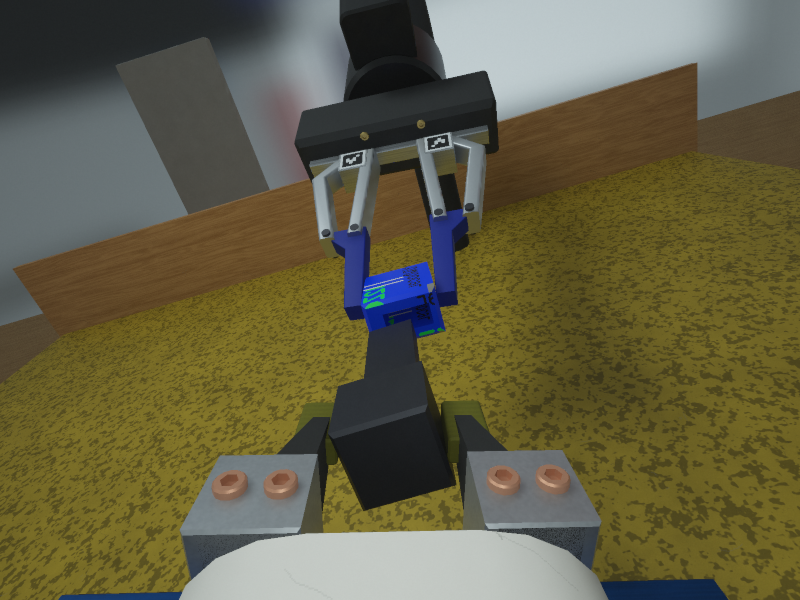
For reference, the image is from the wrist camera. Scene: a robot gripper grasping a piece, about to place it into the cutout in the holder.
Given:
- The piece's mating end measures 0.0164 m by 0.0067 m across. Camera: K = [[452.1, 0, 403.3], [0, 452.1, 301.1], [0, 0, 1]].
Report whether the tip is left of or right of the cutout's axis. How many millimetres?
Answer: 6.4 mm left
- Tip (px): (392, 333)
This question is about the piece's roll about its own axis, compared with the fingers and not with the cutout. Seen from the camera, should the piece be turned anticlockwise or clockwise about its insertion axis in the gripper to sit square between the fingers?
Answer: Clockwise
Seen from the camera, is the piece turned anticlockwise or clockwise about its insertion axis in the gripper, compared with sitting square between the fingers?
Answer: Anticlockwise
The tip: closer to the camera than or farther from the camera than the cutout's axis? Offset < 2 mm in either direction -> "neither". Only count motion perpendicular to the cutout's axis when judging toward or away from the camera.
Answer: neither
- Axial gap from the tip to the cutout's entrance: 9.8 mm
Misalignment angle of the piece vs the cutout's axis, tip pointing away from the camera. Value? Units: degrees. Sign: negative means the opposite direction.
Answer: 0
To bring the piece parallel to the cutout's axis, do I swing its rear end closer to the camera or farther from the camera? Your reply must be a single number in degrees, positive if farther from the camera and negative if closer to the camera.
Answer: 0
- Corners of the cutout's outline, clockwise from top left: (382, 314), (428, 302), (434, 323), (388, 334)
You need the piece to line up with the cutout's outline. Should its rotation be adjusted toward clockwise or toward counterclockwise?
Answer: It should be adjusted toward clockwise.
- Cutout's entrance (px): (408, 319)
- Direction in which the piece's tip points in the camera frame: [-0.03, -0.33, 0.94]
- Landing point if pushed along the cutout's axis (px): (392, 323)
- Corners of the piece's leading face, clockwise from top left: (368, 332), (410, 318), (416, 334), (374, 347)
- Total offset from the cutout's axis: 6.5 mm
